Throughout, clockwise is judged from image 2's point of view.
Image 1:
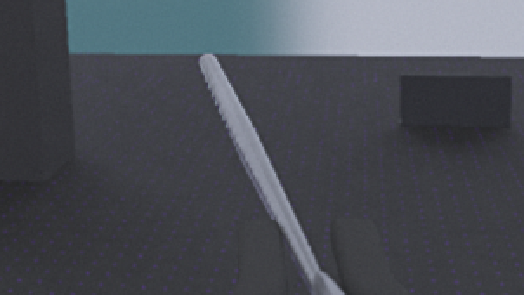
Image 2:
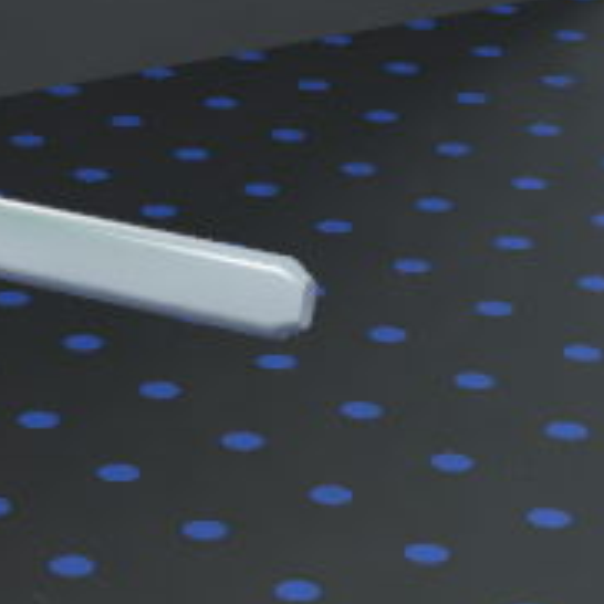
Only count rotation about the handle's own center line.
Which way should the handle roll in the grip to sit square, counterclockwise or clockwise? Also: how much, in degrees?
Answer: Counterclockwise, 19 deg
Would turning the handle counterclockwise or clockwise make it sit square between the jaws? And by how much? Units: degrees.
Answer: Counterclockwise, 19 deg
